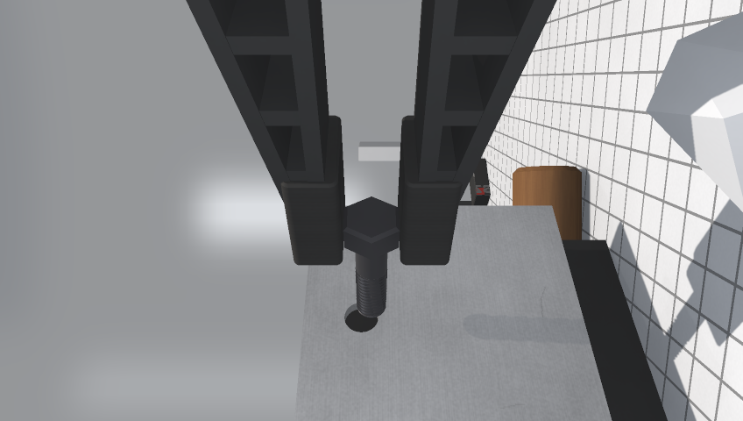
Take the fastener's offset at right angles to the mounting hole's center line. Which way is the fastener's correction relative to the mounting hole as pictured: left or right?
Left
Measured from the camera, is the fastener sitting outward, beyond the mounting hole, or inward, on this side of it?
Inward
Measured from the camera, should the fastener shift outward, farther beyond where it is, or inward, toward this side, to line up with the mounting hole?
Outward
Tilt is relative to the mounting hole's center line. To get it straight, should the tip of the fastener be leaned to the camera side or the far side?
Lean it 2.3° to the far side.
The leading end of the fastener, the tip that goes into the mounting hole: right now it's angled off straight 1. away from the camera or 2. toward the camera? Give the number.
2
